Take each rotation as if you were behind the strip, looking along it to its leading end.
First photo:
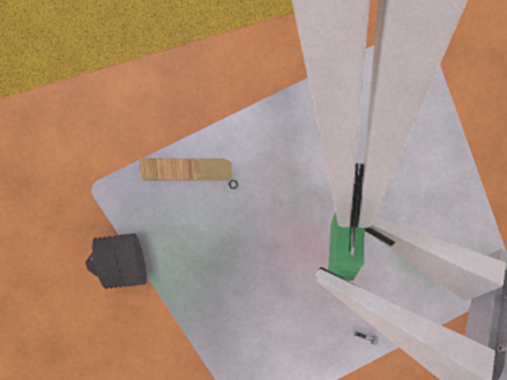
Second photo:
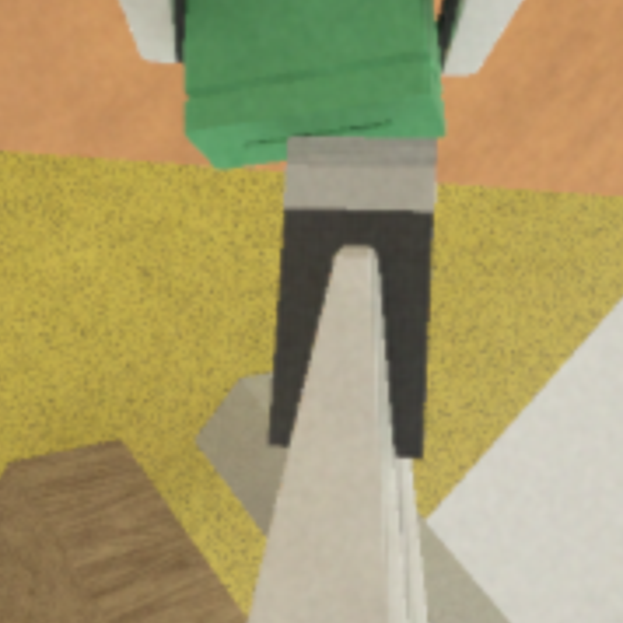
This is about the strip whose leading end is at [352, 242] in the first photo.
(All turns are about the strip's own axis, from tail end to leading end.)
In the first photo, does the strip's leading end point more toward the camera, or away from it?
Away
